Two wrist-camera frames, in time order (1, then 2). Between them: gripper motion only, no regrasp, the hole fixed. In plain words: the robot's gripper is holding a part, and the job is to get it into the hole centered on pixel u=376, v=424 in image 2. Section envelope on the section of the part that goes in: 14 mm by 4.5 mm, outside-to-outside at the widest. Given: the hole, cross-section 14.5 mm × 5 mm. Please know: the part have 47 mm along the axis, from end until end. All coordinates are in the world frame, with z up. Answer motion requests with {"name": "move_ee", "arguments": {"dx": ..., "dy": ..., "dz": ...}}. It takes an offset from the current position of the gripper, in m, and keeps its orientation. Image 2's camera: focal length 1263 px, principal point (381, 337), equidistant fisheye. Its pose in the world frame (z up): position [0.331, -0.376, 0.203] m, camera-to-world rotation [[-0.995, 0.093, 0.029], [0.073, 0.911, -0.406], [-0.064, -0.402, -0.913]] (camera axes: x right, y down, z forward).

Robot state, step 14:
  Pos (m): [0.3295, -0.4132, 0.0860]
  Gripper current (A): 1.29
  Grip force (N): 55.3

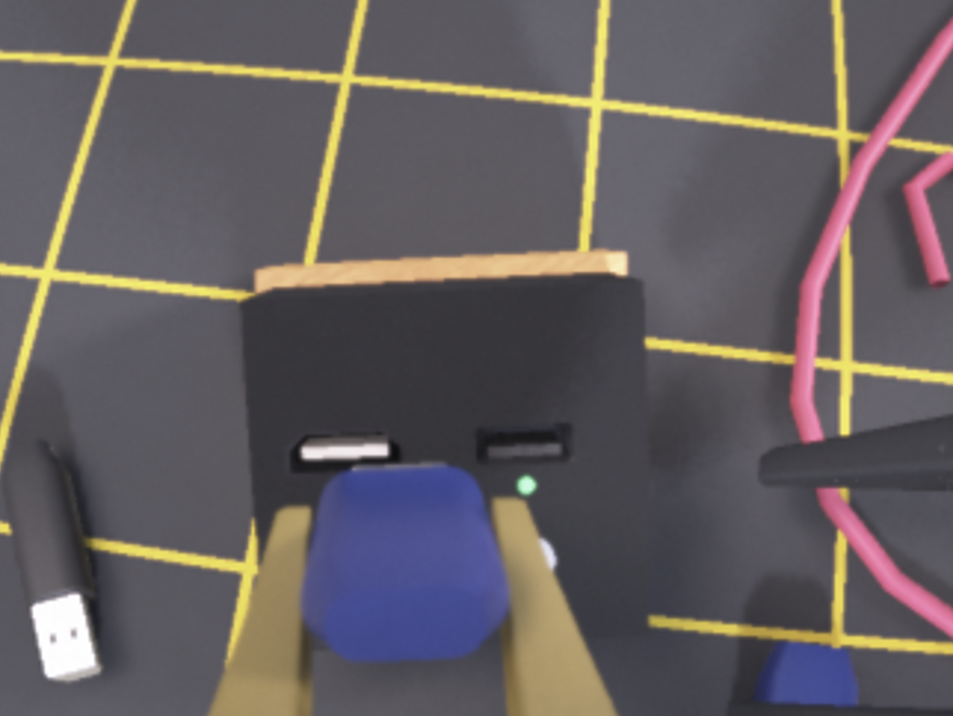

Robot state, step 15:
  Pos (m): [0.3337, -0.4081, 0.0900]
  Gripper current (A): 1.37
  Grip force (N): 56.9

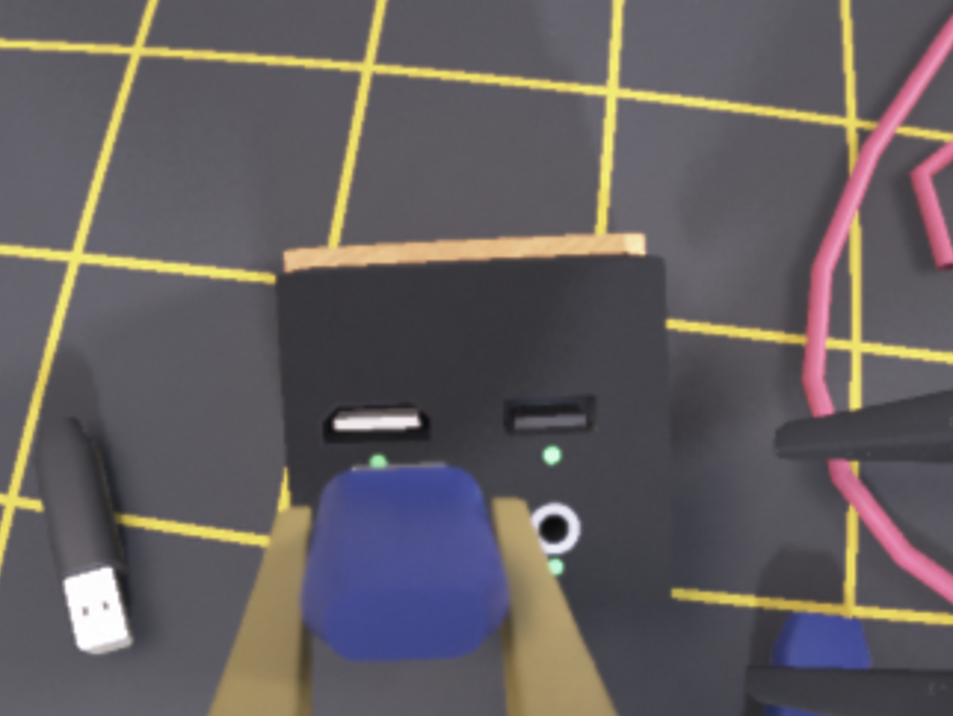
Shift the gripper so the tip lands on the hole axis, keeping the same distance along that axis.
{"name": "move_ee", "arguments": {"dx": 0.0039, "dy": -0.0022, "dz": 0.0011}}

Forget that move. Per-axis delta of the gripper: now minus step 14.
[0.0042, 0.0051, 0.0040]

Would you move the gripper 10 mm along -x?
{"name": "move_ee", "arguments": {"dx": -0.0100, "dy": 0.0000, "dz": 0.0000}}
